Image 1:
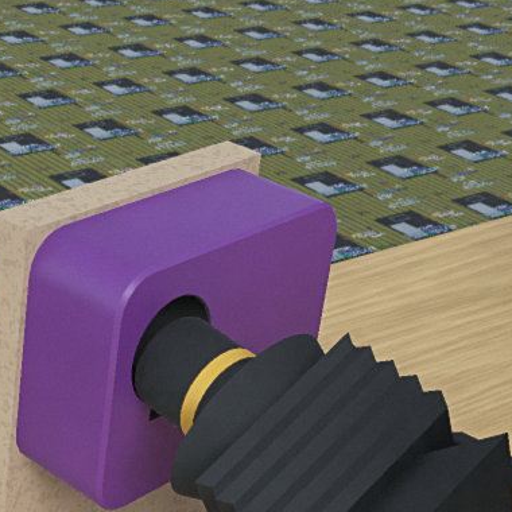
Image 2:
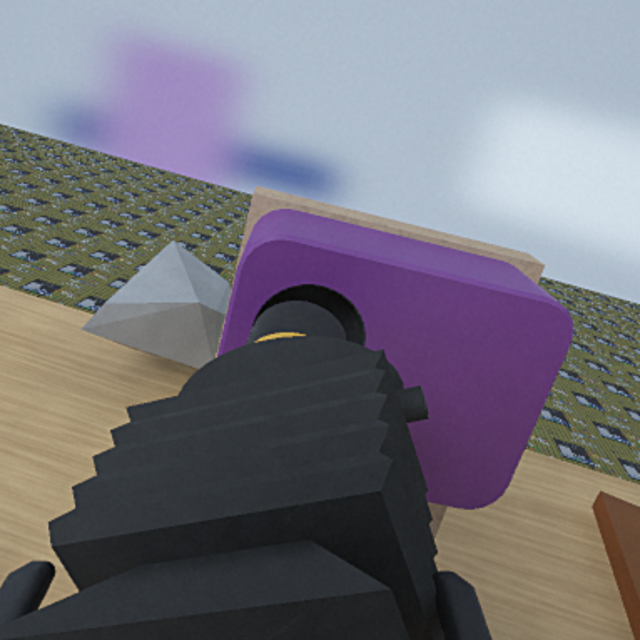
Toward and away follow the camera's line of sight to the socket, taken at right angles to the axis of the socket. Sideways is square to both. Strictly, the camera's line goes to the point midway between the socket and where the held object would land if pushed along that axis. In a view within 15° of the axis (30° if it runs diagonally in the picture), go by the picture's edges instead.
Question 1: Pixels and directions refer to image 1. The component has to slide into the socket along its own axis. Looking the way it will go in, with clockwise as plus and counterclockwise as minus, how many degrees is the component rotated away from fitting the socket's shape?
-32.2°

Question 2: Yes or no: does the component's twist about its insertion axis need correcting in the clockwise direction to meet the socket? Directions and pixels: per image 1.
Yes

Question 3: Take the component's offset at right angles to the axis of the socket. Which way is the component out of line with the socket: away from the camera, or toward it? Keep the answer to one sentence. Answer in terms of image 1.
It is out of line toward the camera.

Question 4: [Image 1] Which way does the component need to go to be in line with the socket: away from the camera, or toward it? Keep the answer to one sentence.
It needs to go away from the camera.

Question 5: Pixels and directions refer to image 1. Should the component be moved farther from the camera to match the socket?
Yes

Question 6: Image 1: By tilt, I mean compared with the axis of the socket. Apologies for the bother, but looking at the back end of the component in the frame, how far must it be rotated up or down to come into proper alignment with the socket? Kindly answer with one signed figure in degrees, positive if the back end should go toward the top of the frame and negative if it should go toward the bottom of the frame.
+6.7°

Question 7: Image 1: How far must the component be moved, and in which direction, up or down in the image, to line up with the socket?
2 mm up

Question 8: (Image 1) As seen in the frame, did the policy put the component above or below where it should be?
Below
